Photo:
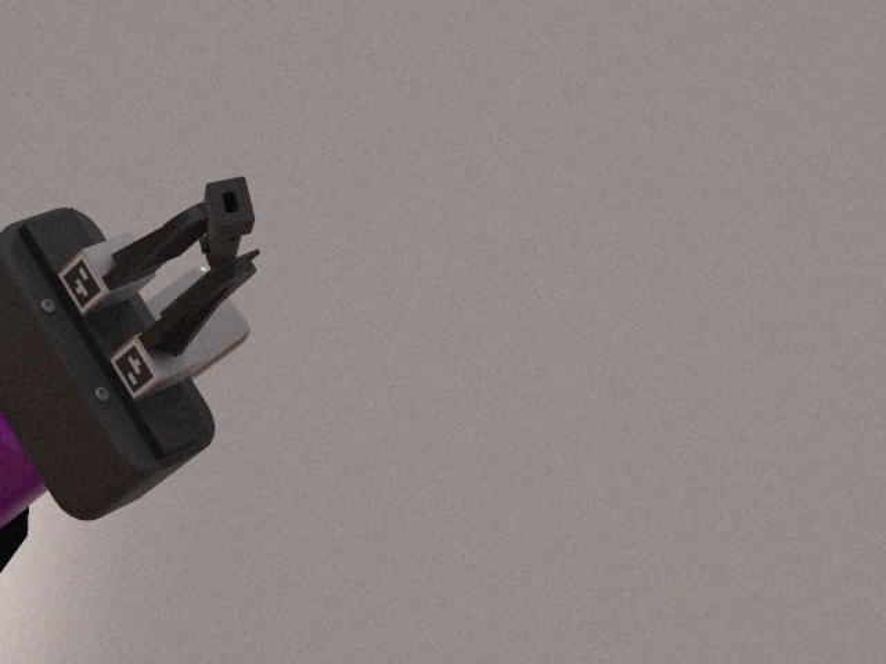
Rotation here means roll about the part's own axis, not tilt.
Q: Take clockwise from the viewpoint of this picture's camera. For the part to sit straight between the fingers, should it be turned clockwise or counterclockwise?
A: counterclockwise
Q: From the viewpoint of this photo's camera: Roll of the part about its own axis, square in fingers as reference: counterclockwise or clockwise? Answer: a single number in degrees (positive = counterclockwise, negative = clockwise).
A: -18
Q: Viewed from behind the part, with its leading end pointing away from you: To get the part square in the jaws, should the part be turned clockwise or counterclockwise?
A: clockwise
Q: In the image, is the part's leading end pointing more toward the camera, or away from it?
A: toward
